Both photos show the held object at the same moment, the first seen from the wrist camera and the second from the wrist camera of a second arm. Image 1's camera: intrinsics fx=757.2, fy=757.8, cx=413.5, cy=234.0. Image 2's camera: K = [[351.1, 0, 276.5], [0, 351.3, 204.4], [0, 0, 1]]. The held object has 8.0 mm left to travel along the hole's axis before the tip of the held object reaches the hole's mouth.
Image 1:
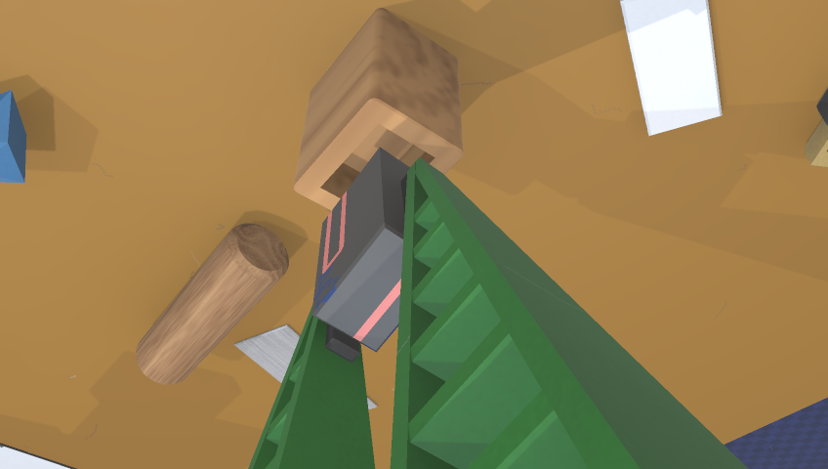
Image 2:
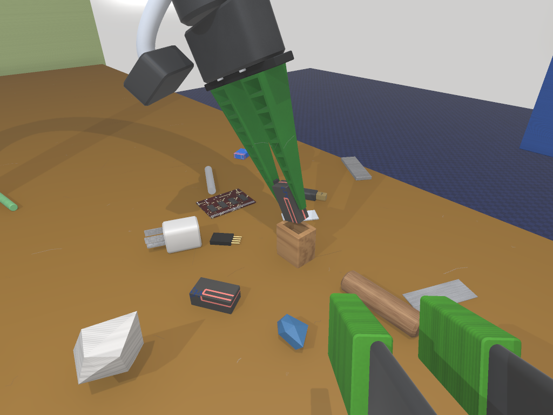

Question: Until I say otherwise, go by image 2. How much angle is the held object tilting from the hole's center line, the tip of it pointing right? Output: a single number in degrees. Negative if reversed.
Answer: 20

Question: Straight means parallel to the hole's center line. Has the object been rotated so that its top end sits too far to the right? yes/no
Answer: no

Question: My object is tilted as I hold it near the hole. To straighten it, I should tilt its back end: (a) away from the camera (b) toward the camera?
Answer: b

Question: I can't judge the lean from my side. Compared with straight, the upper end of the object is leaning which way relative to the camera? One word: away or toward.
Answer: away

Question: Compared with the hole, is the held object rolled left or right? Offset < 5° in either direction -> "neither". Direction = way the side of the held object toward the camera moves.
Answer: neither
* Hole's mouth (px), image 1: (376, 172)
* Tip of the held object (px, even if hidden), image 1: (376, 201)
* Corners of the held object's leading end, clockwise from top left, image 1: (380, 149), (428, 181), (373, 251), (326, 221)
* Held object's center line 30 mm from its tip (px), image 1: (379, 272)
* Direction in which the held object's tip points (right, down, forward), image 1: [-0.06, -0.43, 0.90]
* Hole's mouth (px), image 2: (296, 226)
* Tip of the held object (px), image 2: (296, 218)
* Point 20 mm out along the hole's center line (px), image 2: (296, 207)
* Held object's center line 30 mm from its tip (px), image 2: (286, 189)
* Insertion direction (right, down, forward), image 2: [0.01, 0.86, 0.52]
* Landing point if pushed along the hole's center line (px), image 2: (296, 226)
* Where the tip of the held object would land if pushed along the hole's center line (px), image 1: (378, 175)

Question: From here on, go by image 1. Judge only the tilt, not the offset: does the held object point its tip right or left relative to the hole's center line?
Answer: Left

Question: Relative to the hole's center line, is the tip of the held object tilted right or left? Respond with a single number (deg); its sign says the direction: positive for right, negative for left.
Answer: -2
